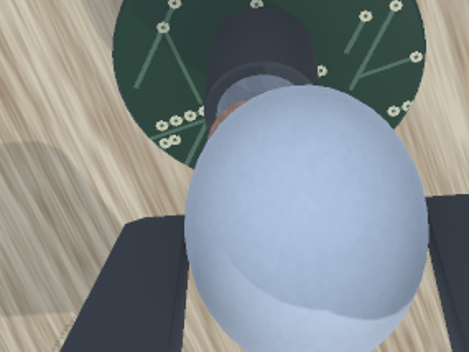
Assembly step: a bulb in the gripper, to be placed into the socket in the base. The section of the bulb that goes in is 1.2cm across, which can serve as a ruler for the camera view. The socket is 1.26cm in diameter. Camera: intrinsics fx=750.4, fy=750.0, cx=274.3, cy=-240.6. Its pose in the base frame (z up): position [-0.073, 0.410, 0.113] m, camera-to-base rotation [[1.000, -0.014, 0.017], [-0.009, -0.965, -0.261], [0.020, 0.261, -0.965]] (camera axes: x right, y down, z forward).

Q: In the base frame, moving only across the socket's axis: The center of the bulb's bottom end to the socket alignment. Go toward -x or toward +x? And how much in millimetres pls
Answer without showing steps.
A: 1.6 mm +x
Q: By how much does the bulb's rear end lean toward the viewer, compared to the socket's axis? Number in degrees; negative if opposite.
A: 28.8
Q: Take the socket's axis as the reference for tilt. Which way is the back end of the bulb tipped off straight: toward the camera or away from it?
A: The back end is tipped toward the camera.
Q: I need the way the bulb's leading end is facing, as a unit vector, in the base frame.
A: [-0.22, -0.47, -0.86]
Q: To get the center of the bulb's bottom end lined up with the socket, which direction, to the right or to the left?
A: Right
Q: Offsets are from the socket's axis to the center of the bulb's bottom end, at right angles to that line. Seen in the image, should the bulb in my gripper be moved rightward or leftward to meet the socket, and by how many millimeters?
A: Rightward, 1.6 mm
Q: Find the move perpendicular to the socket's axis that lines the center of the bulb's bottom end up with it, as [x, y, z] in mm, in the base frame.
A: [1.6, 0.1, 0.0]
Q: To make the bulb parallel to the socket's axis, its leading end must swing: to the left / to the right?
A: Right
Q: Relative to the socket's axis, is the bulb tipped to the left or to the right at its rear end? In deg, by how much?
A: 12.2° right
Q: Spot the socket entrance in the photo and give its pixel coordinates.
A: (263, 114)
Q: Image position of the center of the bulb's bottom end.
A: (250, 146)
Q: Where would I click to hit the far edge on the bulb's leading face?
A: (255, 195)
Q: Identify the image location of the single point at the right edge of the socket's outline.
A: (309, 114)
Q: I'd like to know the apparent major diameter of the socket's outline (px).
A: 93
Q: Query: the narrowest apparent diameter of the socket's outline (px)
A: 78
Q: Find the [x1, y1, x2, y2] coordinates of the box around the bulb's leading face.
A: [206, 98, 293, 195]
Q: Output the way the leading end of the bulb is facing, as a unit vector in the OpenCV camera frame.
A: [-0.23, 0.23, 0.94]
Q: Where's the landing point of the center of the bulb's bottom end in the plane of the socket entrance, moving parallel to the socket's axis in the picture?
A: (251, 115)
